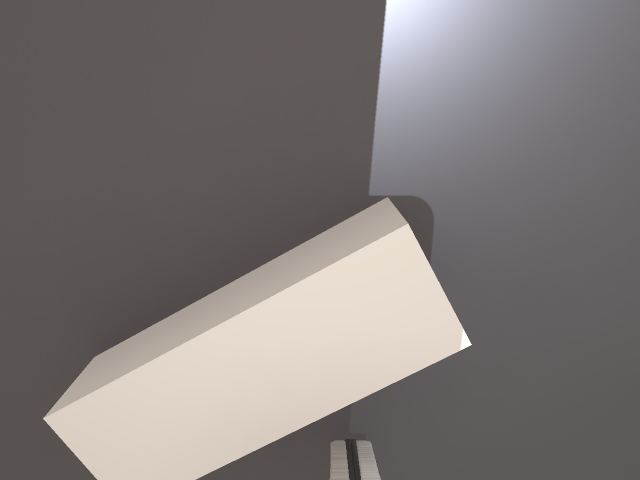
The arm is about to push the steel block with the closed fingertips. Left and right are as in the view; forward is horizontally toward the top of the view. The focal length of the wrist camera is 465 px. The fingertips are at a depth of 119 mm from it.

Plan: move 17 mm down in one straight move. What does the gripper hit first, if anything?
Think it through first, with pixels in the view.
Path of the gripper's tip: [350, 449] to [345, 406]
Height above the table: 5 mm to -12 mm
After 6 mm, a finger hits the table at [353, 424].
Answer: The table

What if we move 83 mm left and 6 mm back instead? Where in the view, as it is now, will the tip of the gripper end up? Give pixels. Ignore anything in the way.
[27, 471]
